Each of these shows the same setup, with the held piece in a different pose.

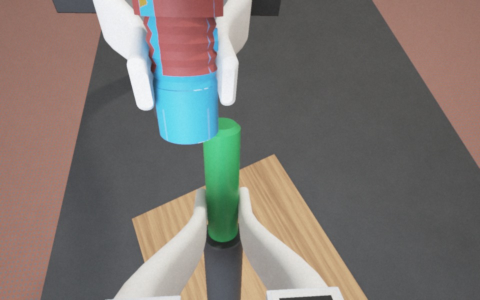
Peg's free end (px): (221, 123)

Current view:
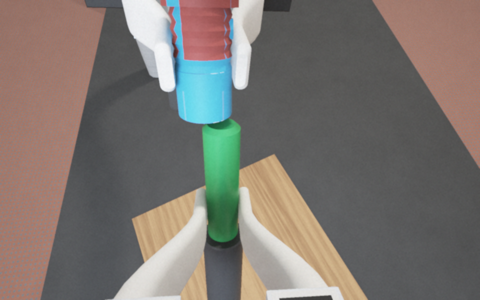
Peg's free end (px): (221, 123)
